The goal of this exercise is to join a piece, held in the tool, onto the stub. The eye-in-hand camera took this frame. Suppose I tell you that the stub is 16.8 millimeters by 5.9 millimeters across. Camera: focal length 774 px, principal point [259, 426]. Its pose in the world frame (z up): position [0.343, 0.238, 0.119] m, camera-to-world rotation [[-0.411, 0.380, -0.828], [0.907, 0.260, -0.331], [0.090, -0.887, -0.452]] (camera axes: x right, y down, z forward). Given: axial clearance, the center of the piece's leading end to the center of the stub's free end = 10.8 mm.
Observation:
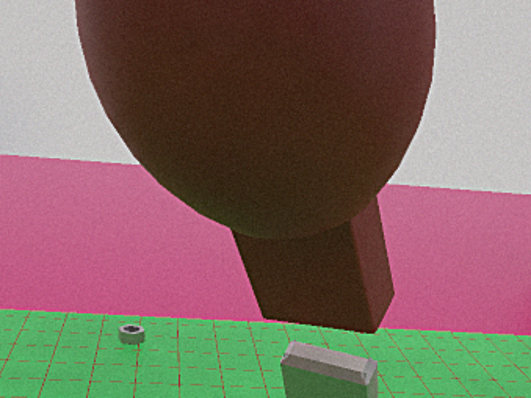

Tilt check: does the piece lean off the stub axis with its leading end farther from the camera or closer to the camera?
Closer
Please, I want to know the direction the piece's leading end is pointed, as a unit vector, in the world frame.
[-0.49, 0.16, -0.86]
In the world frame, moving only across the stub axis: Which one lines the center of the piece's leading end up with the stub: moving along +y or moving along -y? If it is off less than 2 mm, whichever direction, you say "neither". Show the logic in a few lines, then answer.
Move right ≈ -0.7 mm, along [-0.36, 0.91, 0.20]
Move farther from the camera ≈ -1.7 mm, along [-0.79, -0.41, 0.45]
y: -0.7 × 0.91 + -1.7 × -0.41 = 0.1 mm
So: neither
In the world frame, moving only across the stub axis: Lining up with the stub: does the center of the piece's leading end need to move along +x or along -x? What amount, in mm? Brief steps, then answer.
Move right ≈ -0.7 mm, along [-0.36, 0.91, 0.20]
Move farther from the camera ≈ -1.7 mm, along [-0.79, -0.41, 0.45]
x: -0.7 × -0.36 + -1.7 × -0.79 = 1.6 mm
So: +x, 1.6 mm
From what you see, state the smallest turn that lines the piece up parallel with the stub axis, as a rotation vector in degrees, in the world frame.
[-8, 0, 4]
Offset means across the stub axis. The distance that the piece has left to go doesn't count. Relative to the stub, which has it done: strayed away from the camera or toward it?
away
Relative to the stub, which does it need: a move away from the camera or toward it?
toward
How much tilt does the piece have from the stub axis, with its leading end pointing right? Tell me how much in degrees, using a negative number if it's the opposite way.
8
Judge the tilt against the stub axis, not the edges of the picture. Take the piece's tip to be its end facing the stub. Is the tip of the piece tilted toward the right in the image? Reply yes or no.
yes
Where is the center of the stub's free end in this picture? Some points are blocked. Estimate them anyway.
[327, 356]
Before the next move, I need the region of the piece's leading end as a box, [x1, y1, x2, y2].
[261, 280, 396, 335]
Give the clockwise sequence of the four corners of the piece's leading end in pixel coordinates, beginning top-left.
[285, 280], [396, 293], [375, 335], [261, 319]
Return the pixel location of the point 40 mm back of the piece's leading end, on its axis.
[266, 82]
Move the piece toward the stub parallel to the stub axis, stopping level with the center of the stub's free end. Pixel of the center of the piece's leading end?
[331, 349]
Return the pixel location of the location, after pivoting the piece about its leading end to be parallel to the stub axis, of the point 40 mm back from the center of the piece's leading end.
[310, 84]
